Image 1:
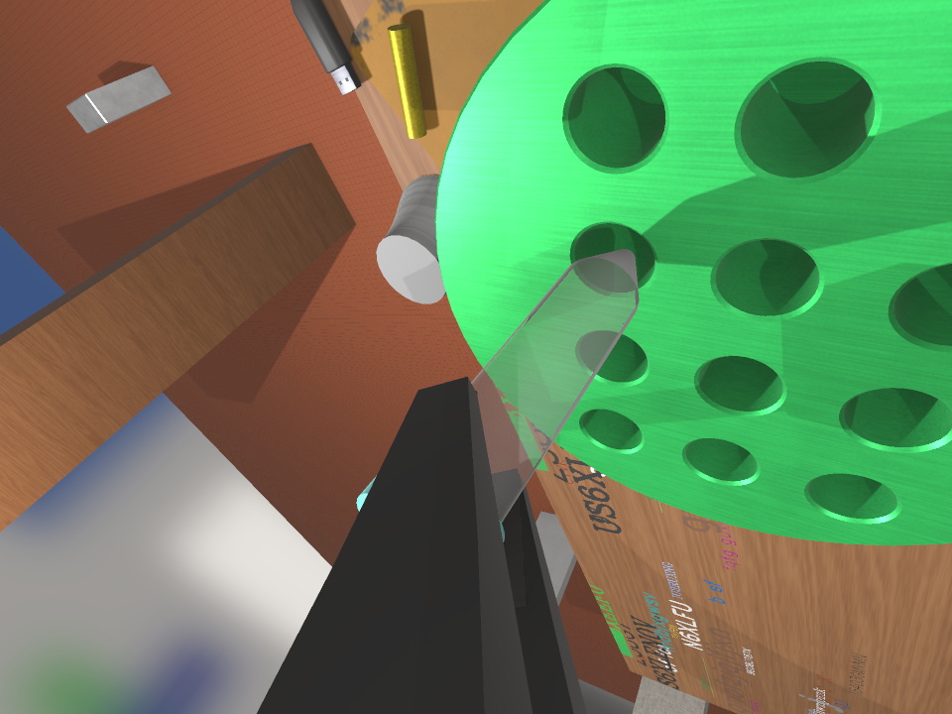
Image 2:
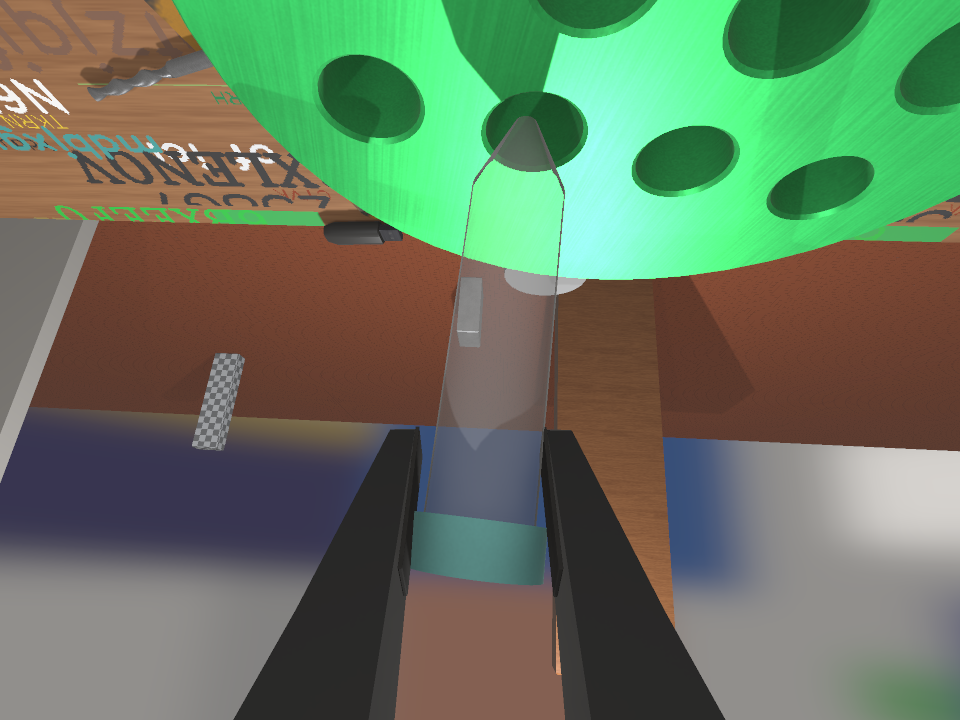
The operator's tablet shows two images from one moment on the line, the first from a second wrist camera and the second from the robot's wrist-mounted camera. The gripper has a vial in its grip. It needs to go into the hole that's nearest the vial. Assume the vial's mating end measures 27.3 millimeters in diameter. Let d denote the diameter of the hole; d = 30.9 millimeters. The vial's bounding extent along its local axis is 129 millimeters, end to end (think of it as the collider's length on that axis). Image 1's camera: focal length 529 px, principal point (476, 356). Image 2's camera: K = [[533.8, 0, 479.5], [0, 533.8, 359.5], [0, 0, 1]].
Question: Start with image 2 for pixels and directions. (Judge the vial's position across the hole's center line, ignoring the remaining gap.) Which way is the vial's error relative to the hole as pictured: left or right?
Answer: Left

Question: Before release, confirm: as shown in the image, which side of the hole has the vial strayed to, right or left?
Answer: Left

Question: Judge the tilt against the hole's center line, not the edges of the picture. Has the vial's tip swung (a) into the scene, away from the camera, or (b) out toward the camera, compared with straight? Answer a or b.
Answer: b

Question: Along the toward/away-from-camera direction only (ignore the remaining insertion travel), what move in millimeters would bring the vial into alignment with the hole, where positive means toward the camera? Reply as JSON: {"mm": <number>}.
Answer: {"mm": -6.4}

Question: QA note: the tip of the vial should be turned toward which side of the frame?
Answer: Left

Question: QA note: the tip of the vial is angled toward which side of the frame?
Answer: Right

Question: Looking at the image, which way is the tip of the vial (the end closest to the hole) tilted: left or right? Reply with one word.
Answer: right
